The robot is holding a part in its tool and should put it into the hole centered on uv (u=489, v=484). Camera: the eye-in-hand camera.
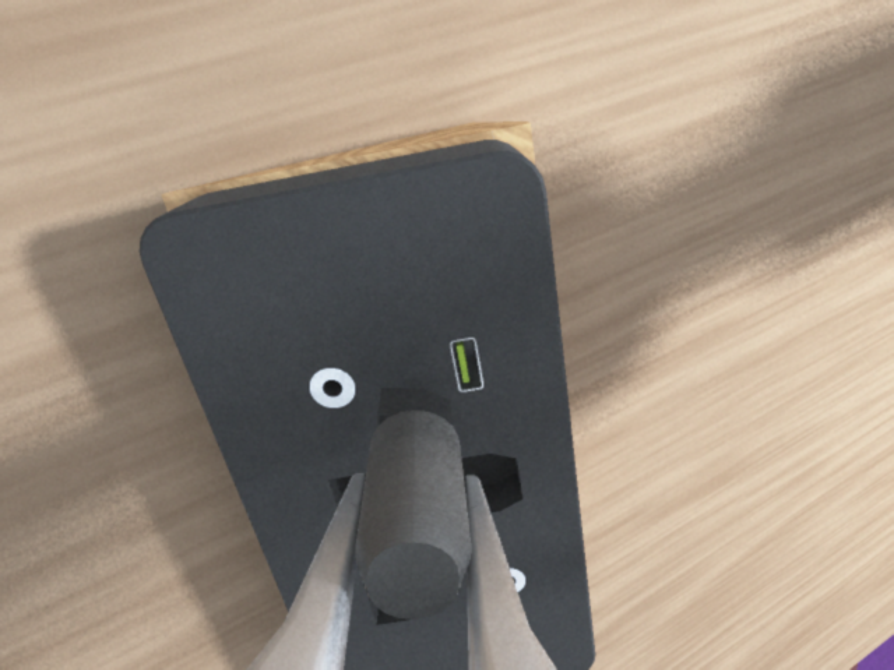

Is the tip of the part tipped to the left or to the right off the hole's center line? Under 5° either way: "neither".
neither

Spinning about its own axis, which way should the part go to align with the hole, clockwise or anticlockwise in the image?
It should go anticlockwise.

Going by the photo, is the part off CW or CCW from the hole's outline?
It's off 11.9° CW.

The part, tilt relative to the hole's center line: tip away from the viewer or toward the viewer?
Away

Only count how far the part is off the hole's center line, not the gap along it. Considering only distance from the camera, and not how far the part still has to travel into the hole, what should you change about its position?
Move it farther from the camera

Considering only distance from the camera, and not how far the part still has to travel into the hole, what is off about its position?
It is too close to the camera
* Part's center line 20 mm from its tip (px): (414, 478)
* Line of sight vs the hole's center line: 39.4°
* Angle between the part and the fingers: 16.2°
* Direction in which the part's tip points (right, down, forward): [-0.04, -0.38, 0.92]

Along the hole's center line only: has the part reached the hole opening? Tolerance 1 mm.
No
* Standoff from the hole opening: 7 mm
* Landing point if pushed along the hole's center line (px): (416, 406)
